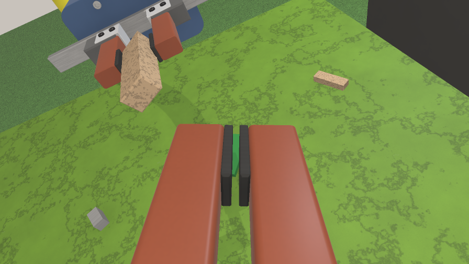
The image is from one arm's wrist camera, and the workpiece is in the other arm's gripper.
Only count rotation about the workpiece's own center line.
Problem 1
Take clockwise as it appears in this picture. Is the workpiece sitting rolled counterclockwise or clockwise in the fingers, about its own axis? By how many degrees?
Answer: Counterclockwise, 26°
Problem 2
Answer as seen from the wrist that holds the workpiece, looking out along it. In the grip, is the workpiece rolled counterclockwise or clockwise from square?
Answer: Clockwise
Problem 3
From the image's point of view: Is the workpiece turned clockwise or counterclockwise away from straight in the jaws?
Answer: Counterclockwise
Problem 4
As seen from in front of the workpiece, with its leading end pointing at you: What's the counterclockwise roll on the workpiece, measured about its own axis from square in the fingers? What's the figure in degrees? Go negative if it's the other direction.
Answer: 26
